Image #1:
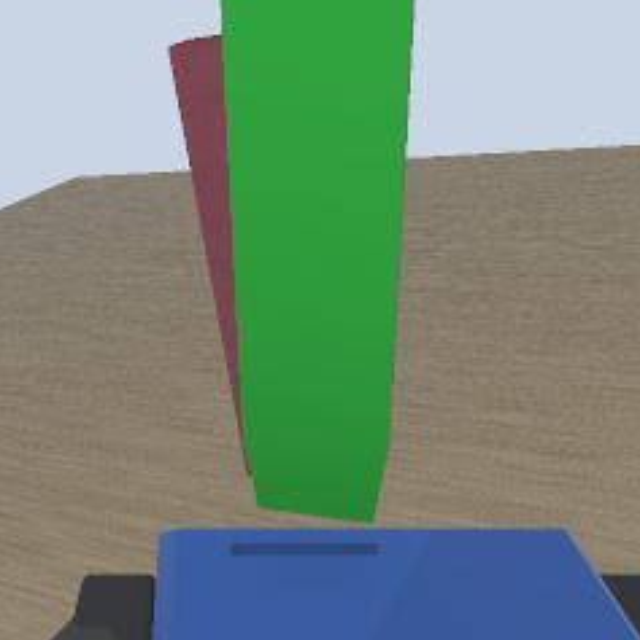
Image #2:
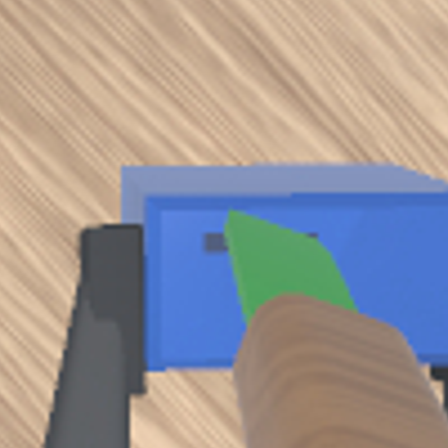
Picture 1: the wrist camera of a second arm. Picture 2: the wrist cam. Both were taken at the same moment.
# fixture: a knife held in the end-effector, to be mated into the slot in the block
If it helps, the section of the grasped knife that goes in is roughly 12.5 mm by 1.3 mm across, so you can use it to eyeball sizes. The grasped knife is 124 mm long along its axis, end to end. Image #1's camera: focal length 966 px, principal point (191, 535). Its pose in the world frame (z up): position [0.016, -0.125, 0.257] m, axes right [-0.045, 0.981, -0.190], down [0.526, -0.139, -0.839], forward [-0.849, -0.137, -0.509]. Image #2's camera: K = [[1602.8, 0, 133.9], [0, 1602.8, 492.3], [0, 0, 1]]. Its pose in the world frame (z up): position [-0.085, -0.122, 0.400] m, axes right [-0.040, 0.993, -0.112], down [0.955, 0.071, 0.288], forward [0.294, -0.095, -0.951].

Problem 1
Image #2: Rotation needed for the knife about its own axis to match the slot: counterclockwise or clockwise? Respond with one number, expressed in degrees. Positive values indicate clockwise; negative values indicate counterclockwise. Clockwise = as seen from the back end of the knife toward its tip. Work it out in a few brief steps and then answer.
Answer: Across its tip, its midline runs from (229, 210) to (314, 240)
Matched to the slot, that would run from (226, 225) to (317, 225)
So it's rolled about 20° clockwise
So: -20
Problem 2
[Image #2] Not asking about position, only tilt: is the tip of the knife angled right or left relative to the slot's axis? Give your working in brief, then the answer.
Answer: Tip at (271, 225)
50 mm back along its center line: (319, 358)
If it were straight, that would be at (365, 292)
The difference has a component of 42.7 px left
At about 11.37 px/mm, that's 42.7 / 11.37 = 3.8 mm
Its back end leans asin(3.8 / 50) = 4° that way, so its tip points right
So: Right
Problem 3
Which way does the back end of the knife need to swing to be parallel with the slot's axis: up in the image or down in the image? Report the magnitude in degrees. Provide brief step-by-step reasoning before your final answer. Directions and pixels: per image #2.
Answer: Tip at (271, 225)
50 mm back along its center line: (319, 358)
If it were straight, that would be at (365, 292)
The difference has a component of 66.2 px down in the image
At about 11.41 px/mm, that's 66.2 / 11.41 = 5.8 mm
Its back end leans asin(5.8 / 50) = 7° that way, so its tip points up in the image
So: Up, 7°
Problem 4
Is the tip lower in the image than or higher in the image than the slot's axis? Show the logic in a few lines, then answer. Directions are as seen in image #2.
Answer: Tip at (271, 225), slot at (260, 242)
Gap along the axis ≈ 2.5 mm
Pushed straight in, it lands at (268, 223)
Its miss has a component of 18.8 px up in the image
Scale that way ≈ 8.54 px/mm
Offset = 18.8 / 8.54 = 2.2 mm
So: Higher
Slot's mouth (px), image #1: (305, 549)
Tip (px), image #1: (315, 513)
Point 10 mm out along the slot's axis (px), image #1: (312, 448)
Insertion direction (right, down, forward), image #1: [0.00, 0.86, 0.51]
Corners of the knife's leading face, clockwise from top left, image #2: (230, 208), (315, 238), (313, 243), (228, 213)
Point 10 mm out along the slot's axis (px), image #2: (274, 253)
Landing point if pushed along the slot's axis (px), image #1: (313, 537)
